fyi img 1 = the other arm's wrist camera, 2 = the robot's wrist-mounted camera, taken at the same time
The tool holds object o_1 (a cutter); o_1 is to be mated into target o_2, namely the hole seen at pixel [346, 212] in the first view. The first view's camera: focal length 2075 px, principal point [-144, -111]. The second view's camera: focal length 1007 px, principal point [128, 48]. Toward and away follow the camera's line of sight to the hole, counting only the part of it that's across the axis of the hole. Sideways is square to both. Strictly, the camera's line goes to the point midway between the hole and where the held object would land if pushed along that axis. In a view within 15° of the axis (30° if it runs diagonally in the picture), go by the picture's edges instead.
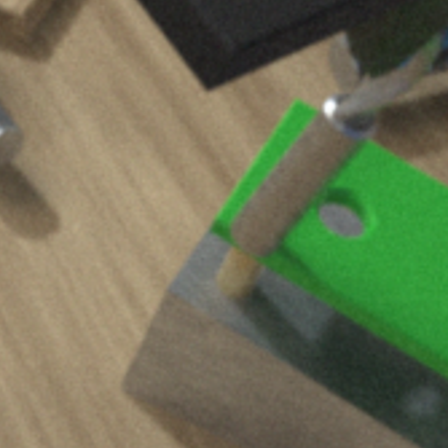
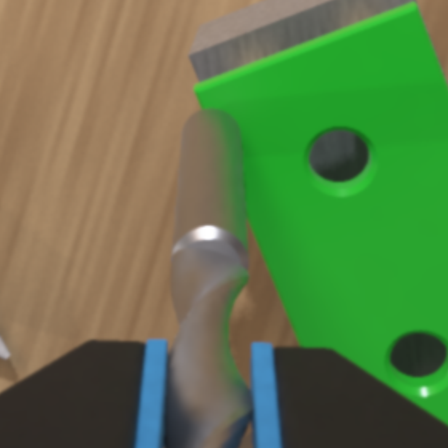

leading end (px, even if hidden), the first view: [252, 236]
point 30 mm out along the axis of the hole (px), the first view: [428, 68]
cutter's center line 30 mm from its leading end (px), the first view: [357, 108]
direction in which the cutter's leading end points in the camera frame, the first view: [-0.27, 0.62, 0.74]
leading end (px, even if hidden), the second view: [211, 133]
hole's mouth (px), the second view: [340, 161]
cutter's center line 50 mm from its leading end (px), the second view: [208, 428]
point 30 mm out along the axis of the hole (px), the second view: [366, 270]
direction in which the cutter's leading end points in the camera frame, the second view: [0.08, -0.30, 0.95]
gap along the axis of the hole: 0.5 mm
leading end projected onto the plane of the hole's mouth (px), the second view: [211, 132]
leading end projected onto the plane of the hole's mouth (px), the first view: [251, 239]
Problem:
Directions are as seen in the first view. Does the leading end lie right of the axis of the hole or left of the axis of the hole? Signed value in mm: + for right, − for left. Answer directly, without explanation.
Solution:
-8.8
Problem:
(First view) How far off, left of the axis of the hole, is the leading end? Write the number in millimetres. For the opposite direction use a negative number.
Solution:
8.8
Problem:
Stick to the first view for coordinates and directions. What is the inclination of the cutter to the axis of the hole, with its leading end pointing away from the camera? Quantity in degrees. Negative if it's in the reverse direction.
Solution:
0
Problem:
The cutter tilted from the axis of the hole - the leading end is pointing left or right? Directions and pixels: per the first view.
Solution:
left
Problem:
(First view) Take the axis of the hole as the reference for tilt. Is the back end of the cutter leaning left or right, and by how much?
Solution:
Right, 7°
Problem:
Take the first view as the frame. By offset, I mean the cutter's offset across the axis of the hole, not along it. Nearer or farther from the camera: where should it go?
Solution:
farther
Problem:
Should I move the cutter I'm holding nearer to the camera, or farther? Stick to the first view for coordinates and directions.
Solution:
I should move it farther.
